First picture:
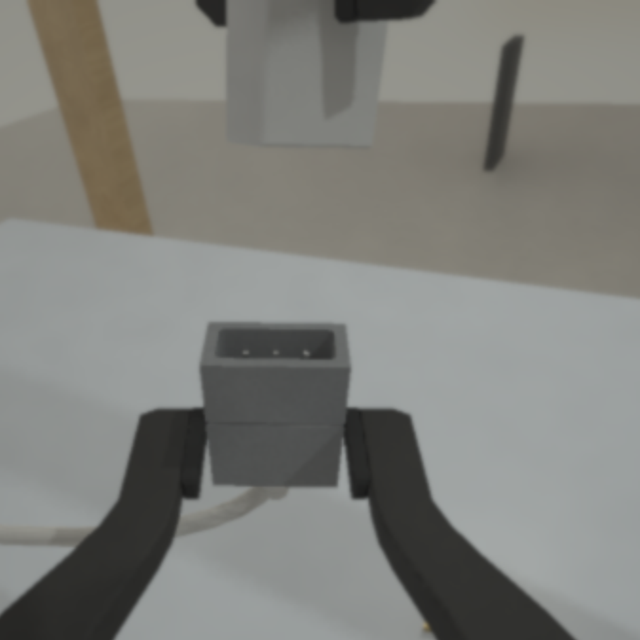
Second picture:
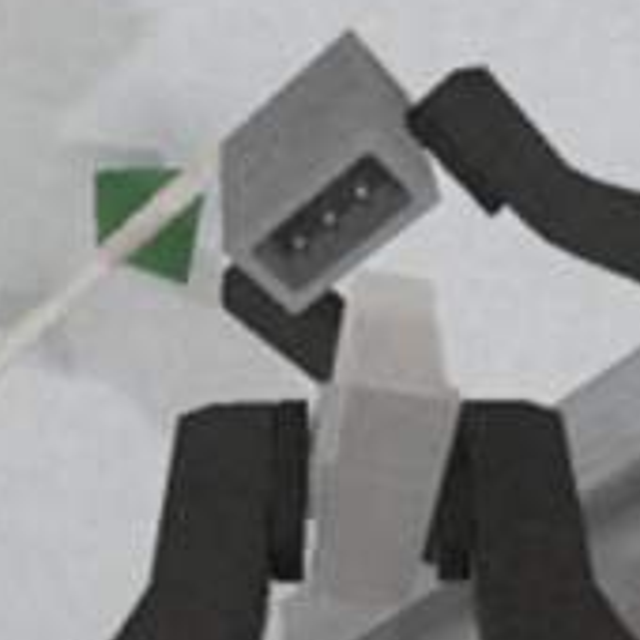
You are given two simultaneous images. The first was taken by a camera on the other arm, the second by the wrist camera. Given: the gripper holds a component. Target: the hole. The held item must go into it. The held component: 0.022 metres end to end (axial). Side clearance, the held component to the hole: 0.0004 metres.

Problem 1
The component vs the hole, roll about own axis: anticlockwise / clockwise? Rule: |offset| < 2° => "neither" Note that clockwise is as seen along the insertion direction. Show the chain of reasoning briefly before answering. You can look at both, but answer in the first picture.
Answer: Across its leading end, its midline runs from (241, 144) to (353, 146)
Matched to the hole, that would run from (228, 140) to (374, 149)
So it's rolled about 39° anticlockwise
Final answer: Anticlockwise
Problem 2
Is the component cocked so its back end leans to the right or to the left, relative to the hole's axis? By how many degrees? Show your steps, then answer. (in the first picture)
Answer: Leading end at (301, 145)
10 mm back along its center line: (309, 28)
If it were straight, that would be at (304, 29)
The difference has a component of 5.2 px to the right
At about 10.41 px/mm, that's 5.2 / 10.41 = 0.5 mm
Its back end leans asin(0.5 / 10) = 3° that way, so its leading end points to the left
Final answer: Right, 3°
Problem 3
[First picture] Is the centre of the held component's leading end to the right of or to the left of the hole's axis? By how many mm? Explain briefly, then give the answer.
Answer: Leading end at (301, 145), hole at (276, 343)
Gap along the axis ≈ 24.7 mm
Pushed straight in, it lands at (295, 342)
Its miss has a component of 19.6 px to the right
Scale that way ≈ 7.27 px/mm
Offset = 19.6 / 7.27 = 2.7 mm
Final answer: Right, 2.7 mm
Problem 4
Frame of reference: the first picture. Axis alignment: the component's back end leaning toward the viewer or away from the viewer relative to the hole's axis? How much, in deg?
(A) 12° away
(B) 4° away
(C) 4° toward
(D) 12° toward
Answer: A
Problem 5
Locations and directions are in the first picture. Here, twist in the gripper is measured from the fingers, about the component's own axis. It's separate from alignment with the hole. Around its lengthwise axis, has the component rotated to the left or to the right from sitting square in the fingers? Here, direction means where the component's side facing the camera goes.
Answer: Left
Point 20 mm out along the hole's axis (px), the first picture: (276, 191)
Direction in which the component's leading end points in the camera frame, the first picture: [-0.06, 0.85, 0.53]
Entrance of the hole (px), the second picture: (331, 225)
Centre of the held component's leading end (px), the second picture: (376, 359)
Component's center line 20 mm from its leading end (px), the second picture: (379, 490)
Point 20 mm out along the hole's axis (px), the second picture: (349, 345)
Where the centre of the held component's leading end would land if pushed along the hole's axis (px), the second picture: (349, 207)
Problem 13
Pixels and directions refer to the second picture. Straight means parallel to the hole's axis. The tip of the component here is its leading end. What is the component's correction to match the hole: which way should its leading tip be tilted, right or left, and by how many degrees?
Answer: Left, 4 degrees
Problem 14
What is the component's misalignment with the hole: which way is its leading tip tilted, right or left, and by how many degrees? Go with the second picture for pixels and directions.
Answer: Right, 4 degrees
